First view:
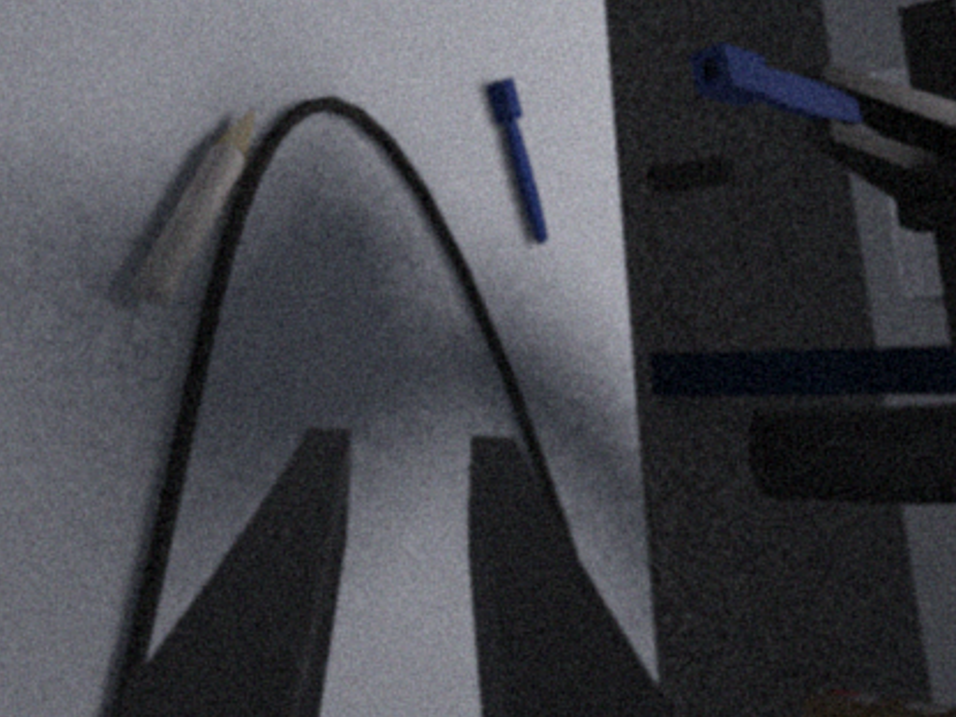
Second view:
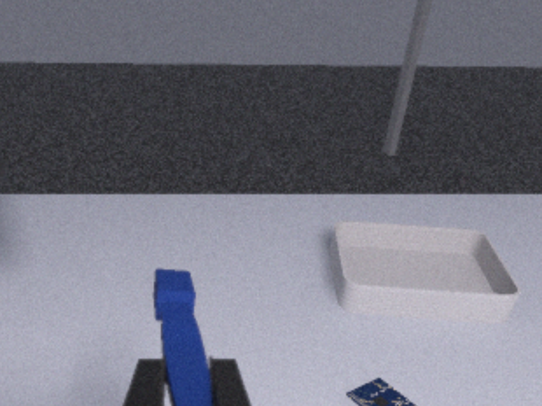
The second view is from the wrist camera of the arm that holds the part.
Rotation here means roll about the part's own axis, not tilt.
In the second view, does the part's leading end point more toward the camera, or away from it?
away
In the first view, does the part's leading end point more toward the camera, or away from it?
toward
